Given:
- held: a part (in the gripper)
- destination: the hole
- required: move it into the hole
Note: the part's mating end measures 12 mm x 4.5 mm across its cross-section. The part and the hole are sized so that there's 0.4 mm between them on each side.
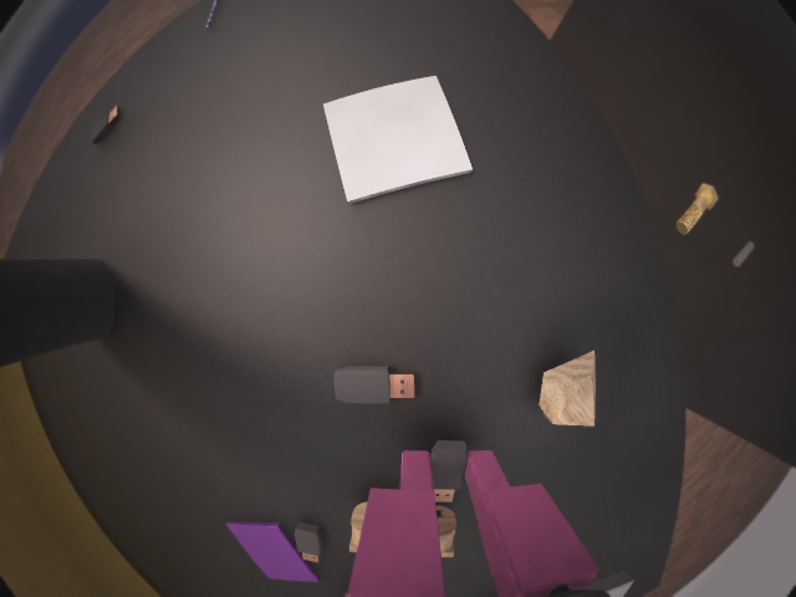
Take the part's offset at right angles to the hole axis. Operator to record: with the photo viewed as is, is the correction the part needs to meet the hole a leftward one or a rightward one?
Leftward
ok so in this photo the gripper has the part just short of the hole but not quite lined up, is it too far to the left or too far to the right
too far to the right
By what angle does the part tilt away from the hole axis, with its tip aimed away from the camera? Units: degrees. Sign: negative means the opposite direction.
+4
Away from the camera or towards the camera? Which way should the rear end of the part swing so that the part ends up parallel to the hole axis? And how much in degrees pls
away, 4 degrees
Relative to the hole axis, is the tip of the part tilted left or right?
left
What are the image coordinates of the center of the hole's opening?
[431, 513]
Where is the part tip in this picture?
[440, 499]
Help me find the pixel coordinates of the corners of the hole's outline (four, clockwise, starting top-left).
[419, 510], [442, 511], [442, 517], [419, 516]
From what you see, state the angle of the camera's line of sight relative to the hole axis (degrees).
46 degrees
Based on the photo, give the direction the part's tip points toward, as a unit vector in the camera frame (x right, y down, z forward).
[-0.07, 0.98, 0.16]
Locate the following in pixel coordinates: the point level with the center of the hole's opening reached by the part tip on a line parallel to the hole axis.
[438, 514]
